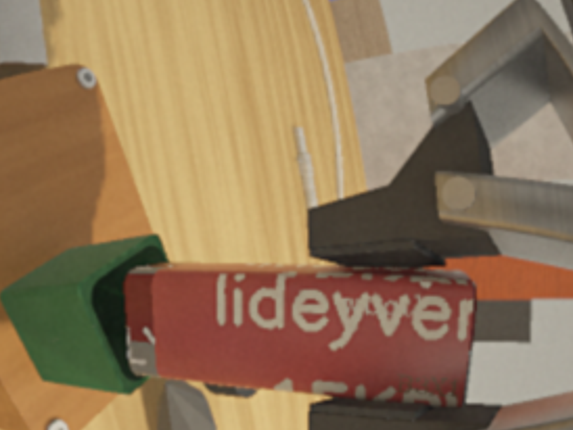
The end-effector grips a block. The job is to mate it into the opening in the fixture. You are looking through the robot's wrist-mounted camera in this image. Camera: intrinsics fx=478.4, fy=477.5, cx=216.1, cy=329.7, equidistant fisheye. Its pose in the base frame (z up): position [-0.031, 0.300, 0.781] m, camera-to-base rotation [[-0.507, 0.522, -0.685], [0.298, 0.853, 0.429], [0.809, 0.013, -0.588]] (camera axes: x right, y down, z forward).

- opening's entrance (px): [144, 311]
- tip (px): [152, 315]
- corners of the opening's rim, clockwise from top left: [83, 288], [158, 238], [192, 330], [130, 390]
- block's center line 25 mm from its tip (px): [274, 322]
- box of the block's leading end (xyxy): [123, 264, 176, 373]
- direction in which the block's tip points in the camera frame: [-0.92, -0.06, 0.39]
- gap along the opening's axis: 2.8 mm
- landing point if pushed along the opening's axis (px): [142, 315]

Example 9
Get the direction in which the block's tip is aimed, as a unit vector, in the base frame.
[0.16, -0.16, -0.97]

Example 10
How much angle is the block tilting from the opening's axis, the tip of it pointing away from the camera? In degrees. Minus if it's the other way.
-12.9

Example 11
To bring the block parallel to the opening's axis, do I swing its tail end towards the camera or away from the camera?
towards

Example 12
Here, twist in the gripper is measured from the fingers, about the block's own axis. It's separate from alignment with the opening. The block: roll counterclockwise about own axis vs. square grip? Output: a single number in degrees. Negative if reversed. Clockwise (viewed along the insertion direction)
12.2

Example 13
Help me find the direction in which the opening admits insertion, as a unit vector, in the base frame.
[0.00, 0.00, -1.00]

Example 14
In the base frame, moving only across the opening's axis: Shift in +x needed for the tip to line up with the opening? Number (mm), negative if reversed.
-0.7

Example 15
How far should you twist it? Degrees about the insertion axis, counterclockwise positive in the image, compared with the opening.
+19.9

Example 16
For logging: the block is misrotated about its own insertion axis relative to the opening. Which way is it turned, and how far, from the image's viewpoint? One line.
clockwise 19.9 degrees

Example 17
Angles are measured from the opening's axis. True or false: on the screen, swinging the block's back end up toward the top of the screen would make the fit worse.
False

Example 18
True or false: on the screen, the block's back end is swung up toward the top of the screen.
False

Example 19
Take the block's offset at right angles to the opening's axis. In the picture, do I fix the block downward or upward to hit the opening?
Fix it upward in the picture.

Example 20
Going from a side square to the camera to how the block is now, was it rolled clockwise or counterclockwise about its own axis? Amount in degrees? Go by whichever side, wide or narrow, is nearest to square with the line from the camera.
12.3° counterclockwise

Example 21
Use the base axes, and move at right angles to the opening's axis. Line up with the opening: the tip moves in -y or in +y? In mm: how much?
0.5 mm -y
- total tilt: 13.3°
